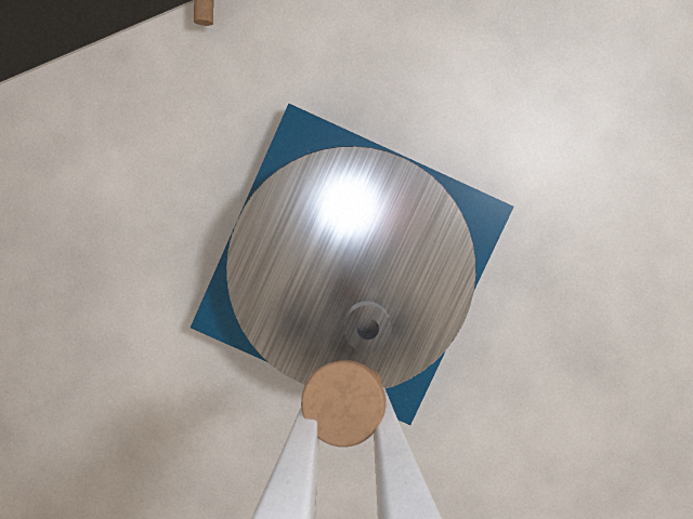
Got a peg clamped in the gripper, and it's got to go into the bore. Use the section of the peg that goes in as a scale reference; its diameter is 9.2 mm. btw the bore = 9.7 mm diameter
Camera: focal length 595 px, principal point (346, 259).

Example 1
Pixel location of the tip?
(367, 382)
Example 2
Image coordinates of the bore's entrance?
(367, 328)
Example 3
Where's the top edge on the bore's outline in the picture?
(367, 317)
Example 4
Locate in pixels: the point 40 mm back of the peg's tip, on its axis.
(345, 401)
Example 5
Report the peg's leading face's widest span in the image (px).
29 px
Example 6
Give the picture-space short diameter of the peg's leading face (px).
28 px
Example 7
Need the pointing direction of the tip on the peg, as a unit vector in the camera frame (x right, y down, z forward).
[0.18, 0.08, 0.98]
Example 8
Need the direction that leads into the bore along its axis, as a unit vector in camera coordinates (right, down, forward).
[0.00, -0.08, 1.00]
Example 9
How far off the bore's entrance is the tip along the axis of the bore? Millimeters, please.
Can't tell exactly when looking along the axis: about 59 to 86 mm. A side view would settle it.
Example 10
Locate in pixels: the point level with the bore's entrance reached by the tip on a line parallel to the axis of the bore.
(362, 339)
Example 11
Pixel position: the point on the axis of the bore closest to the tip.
(375, 368)
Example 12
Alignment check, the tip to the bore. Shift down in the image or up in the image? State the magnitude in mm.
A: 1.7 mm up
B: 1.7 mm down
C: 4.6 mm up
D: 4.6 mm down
C
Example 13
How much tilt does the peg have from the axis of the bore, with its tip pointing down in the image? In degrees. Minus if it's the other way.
9
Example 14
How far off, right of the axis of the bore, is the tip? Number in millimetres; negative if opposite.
-2.4
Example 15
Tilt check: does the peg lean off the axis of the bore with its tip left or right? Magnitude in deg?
right, 10 deg
